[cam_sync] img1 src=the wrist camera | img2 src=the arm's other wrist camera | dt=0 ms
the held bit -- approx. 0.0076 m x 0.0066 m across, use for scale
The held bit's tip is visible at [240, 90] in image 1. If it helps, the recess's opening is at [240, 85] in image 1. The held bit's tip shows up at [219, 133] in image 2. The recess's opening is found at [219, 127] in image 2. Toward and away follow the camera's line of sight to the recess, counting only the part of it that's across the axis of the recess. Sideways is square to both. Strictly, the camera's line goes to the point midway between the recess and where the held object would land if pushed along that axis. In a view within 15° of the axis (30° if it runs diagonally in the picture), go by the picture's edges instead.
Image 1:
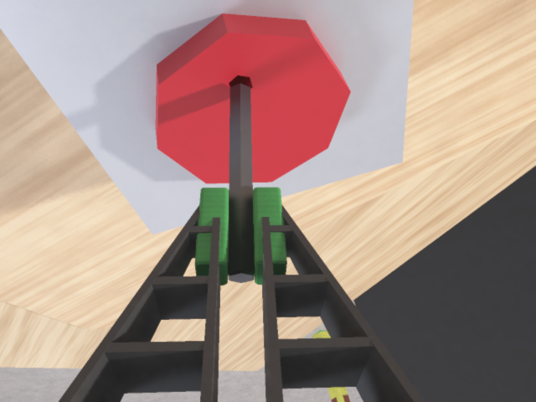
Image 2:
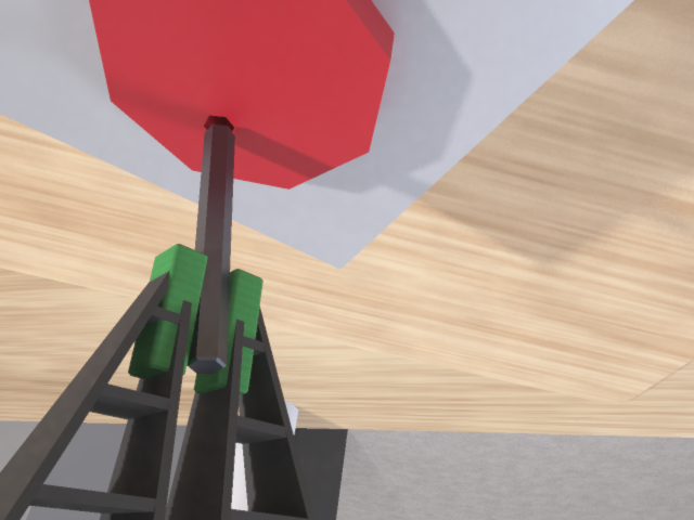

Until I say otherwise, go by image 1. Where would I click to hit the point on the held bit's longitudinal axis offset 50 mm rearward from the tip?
[241, 227]
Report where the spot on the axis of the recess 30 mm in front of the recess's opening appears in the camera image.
[258, 149]
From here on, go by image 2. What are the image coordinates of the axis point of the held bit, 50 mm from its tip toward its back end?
[209, 302]
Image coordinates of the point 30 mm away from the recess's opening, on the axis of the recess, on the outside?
[185, 215]
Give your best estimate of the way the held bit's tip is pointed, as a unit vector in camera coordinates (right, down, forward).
[-0.08, -0.81, 0.59]
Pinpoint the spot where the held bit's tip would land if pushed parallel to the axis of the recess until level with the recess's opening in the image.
[222, 127]
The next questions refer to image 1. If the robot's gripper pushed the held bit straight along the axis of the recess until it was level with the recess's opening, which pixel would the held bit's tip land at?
[239, 86]
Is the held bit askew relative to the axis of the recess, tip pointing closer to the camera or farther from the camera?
Closer
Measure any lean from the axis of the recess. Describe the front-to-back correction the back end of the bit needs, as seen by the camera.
Leaning toward the camera
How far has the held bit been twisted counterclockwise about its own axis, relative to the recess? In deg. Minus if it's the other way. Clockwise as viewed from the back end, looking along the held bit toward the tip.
-13
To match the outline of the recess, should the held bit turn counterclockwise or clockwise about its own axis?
Counterclockwise
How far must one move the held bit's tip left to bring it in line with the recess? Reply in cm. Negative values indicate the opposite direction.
-0.05
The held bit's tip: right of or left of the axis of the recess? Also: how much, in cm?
Left, 0.05 cm
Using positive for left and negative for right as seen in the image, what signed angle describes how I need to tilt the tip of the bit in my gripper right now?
11°
